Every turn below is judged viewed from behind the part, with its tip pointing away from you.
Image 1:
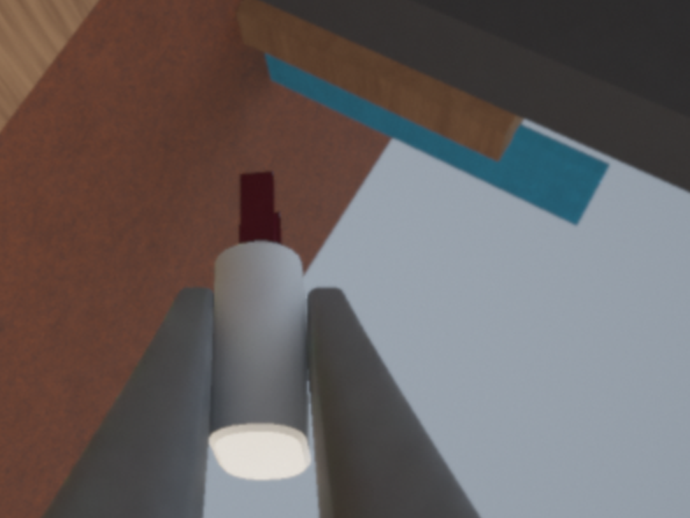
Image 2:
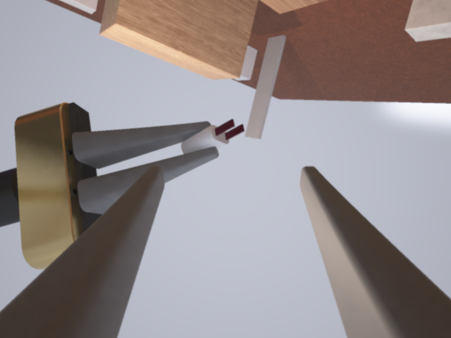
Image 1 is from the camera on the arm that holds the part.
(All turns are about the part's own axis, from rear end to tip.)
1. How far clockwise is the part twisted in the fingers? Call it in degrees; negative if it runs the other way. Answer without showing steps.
-7

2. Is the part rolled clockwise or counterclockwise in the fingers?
Counterclockwise
